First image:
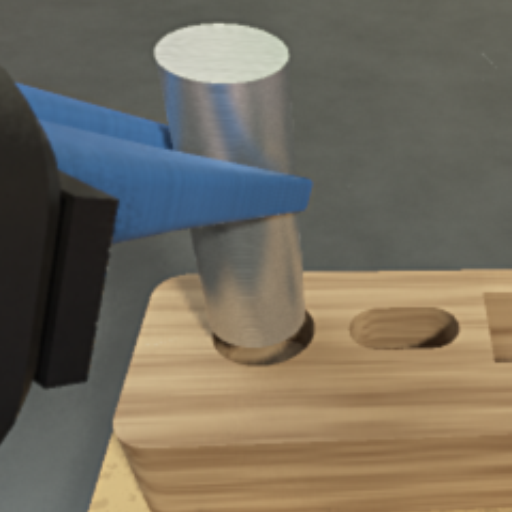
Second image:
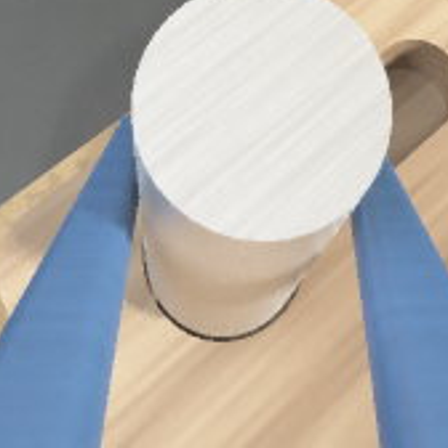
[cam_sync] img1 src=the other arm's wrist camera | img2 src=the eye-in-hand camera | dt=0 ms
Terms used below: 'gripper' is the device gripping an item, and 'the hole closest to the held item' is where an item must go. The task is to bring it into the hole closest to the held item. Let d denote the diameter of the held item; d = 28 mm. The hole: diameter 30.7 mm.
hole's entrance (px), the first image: (264, 330)
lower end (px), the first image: (257, 313)
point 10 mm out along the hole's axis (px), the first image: (259, 305)
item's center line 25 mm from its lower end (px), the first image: (248, 246)
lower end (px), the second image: (224, 246)
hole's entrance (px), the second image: (225, 246)
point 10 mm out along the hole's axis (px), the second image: (224, 235)
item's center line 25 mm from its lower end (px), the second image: (233, 213)
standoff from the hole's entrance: 7.8 mm
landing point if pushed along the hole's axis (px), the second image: (225, 254)
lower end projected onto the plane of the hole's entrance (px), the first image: (261, 333)
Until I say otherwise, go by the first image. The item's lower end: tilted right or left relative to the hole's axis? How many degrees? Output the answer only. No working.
2.6° left
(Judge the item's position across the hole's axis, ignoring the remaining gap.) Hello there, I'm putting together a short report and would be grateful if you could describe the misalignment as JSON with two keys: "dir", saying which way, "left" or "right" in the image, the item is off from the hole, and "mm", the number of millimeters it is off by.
{"dir": "left", "mm": 1.0}
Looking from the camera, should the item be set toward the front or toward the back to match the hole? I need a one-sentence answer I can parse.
It should be set toward the back.
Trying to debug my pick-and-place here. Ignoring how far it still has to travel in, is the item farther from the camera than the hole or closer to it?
Closer
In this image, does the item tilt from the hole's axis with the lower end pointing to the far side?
yes
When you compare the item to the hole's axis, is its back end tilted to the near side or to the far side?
near side
